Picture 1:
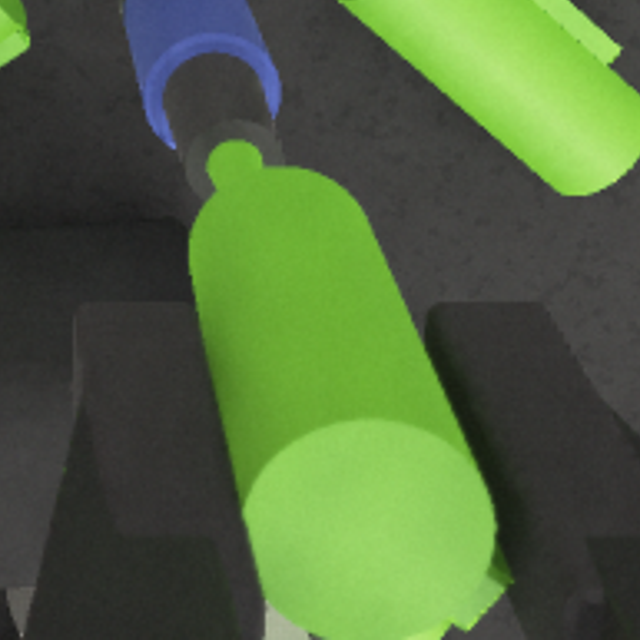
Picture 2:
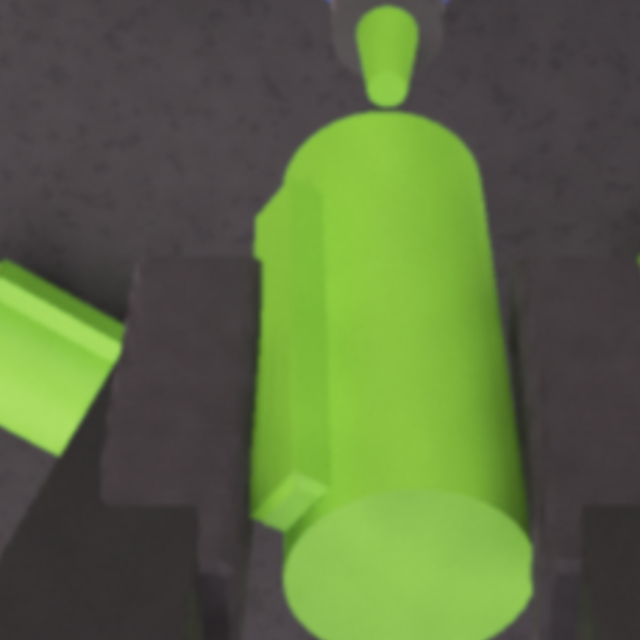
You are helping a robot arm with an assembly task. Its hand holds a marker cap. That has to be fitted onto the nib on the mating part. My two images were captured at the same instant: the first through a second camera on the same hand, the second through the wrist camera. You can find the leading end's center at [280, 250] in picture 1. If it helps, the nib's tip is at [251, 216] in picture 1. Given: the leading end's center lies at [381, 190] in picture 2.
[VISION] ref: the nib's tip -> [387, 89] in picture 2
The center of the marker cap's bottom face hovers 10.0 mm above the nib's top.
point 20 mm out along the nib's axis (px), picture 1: [298, 356]
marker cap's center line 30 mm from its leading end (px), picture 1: [349, 475]
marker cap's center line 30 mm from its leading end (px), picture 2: [404, 503]
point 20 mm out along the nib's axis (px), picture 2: [386, 237]
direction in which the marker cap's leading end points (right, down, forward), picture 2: [-0.05, -0.57, 0.82]
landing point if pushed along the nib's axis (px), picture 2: [382, 119]
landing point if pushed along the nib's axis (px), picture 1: [258, 187]

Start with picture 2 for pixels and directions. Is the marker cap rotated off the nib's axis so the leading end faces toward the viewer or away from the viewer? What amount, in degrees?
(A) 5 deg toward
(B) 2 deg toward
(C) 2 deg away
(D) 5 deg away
A

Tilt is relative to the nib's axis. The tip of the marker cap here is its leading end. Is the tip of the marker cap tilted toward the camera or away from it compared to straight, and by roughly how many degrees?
Toward the camera, 5°

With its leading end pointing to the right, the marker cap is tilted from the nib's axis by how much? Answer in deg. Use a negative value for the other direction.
-3

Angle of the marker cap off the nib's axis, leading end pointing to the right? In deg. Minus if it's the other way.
-3

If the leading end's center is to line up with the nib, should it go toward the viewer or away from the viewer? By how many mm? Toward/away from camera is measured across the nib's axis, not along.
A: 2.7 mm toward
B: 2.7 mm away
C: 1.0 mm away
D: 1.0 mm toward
A

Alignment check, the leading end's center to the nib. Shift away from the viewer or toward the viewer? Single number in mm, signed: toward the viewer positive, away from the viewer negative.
2.7

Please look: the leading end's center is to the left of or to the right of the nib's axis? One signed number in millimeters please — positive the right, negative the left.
-0.4
